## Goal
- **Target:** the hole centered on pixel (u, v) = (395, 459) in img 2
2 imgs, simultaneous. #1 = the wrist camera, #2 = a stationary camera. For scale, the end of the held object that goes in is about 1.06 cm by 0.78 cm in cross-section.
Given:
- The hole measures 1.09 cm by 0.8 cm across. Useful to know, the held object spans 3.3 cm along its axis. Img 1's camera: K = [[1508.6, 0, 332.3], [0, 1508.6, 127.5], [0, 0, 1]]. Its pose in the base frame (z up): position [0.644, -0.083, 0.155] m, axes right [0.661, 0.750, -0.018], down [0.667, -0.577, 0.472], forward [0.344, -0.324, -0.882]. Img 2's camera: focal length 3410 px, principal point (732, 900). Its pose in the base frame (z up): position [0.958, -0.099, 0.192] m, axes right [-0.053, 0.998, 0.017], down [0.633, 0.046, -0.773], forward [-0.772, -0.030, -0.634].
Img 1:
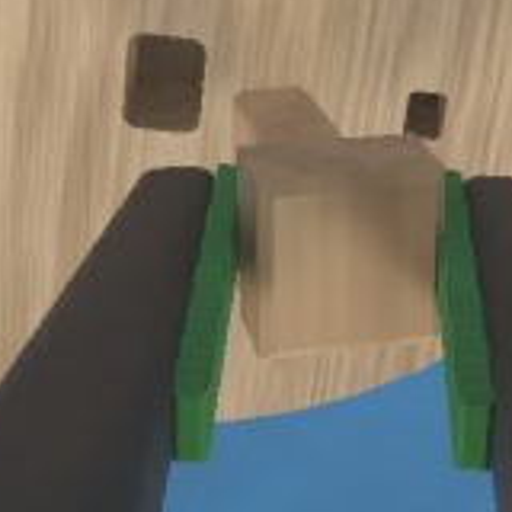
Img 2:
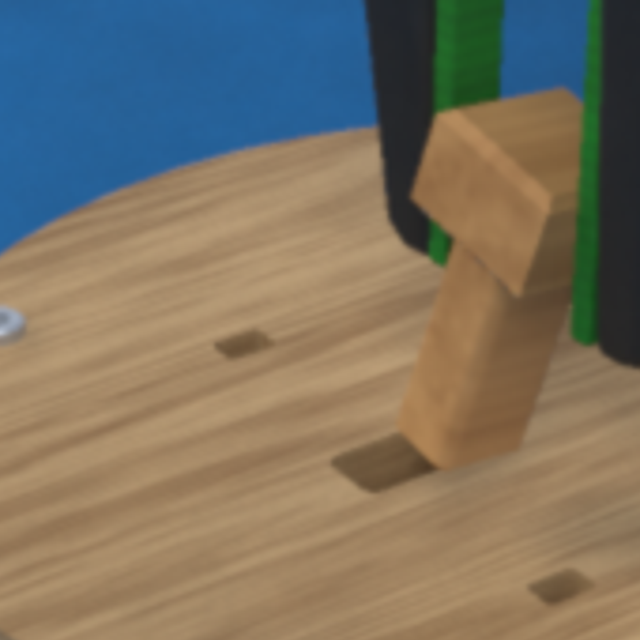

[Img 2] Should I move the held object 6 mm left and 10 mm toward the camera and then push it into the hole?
Not yet. That move goes the wrong way. Tilt the held object's tail end 17 deg left and 5 deg away from the camera, pivoting on its tip. Turn it 6 deg clockwise, as seen from its tail end. Move the held object 6 mm left and 10 mm away from the camera. Then push it straight in.
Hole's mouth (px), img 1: (163, 84)
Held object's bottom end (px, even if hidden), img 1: (270, 138)
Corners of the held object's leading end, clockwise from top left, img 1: (237, 95), (302, 90), (302, 180), (238, 185)
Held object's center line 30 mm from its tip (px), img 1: (346, 255)
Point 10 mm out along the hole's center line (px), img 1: (151, 130)
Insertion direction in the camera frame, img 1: [0.02, -0.47, 0.88]
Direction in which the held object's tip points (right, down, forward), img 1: [-0.24, -0.30, 0.92]
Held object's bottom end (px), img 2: (456, 439)
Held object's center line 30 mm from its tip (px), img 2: (549, 166)
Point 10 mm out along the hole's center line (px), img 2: (390, 368)
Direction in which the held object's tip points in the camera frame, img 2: [-0.32, 0.69, 0.65]
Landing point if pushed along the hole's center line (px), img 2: (459, 513)
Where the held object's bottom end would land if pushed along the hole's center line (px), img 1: (274, 101)
